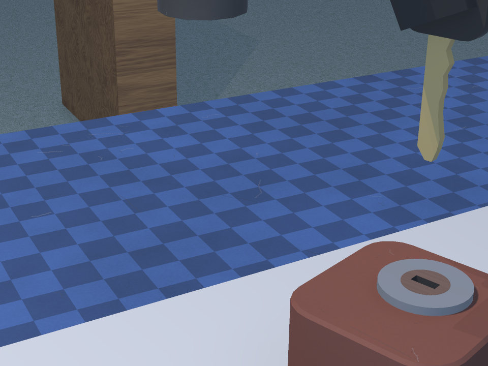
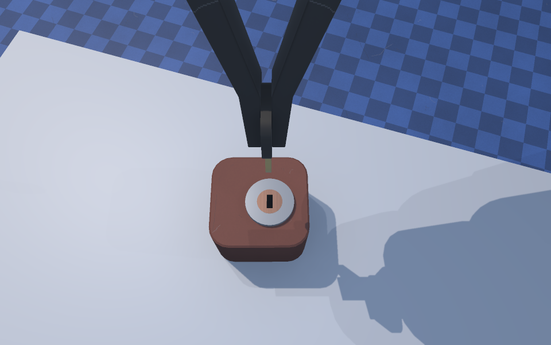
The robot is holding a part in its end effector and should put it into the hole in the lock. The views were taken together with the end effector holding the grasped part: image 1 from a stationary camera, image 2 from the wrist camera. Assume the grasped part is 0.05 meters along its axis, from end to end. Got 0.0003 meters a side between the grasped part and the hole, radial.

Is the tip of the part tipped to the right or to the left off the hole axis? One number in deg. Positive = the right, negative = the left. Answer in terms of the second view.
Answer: 0

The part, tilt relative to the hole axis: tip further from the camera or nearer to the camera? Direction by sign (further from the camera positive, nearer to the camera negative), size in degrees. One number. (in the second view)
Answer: 0

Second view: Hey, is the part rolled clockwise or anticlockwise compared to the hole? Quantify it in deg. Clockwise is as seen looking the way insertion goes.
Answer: 0°

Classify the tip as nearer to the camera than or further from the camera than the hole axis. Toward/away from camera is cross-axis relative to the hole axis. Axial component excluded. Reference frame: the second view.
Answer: Further

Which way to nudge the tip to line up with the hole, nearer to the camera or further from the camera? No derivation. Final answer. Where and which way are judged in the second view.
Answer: Nearer
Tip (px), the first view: [430, 159]
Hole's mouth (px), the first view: [425, 282]
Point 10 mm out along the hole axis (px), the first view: [429, 247]
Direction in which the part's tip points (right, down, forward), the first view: [-0.01, 0.91, 0.41]
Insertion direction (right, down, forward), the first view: [-0.01, 0.91, 0.41]
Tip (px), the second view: [268, 170]
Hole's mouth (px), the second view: [269, 201]
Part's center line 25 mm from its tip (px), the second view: [267, 142]
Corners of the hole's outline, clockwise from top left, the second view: [266, 194], [272, 194], [272, 208], [266, 208]
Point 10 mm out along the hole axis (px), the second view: [269, 194]
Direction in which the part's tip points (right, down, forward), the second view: [0.00, 0.39, 0.92]
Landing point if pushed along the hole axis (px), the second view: [269, 196]
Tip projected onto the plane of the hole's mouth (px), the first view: [417, 278]

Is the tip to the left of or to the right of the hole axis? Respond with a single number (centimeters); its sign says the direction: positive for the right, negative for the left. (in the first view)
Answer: -0.21

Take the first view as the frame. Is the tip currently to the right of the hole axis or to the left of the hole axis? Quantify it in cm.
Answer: 0.21 cm left
